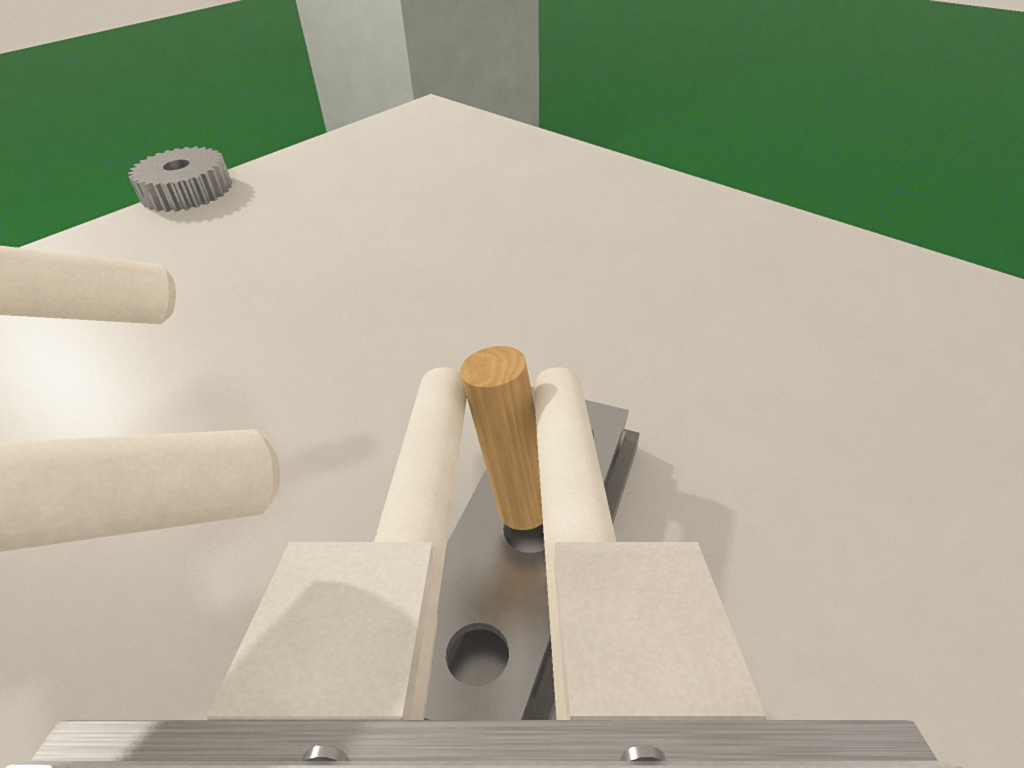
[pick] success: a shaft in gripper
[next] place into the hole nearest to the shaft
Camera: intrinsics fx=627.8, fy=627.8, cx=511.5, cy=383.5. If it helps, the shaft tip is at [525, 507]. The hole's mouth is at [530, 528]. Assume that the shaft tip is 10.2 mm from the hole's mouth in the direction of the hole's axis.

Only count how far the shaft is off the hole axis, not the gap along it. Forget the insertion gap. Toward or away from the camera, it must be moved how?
Toward the camera

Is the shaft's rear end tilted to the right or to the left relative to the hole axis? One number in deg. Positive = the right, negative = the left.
-7

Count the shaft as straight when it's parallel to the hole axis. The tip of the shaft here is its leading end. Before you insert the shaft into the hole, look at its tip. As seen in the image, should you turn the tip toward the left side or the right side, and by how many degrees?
The left side, 7 degrees

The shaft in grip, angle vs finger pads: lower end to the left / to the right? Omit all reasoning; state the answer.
Right

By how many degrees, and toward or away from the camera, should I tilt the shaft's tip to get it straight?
4 degrees, away from the camera.

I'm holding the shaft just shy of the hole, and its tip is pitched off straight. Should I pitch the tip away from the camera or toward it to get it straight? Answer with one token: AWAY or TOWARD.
AWAY

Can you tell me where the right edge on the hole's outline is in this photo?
[557, 528]

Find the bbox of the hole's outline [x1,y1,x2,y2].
[503, 506, 557, 552]

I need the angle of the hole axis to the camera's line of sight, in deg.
34 degrees

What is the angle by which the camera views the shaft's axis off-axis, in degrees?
41 degrees

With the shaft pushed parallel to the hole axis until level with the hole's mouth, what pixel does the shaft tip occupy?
[526, 527]

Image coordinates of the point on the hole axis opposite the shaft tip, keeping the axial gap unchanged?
[529, 509]
